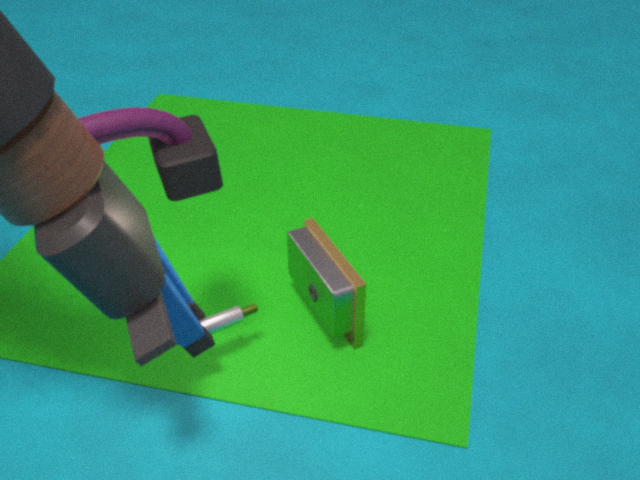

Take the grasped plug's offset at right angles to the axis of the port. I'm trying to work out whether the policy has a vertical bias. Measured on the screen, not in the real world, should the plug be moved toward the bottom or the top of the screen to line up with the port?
Bottom

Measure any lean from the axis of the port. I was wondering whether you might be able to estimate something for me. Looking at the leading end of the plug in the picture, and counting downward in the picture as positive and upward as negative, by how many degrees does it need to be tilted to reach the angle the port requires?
+3°

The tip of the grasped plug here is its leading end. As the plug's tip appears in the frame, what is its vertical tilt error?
Tip tilted up
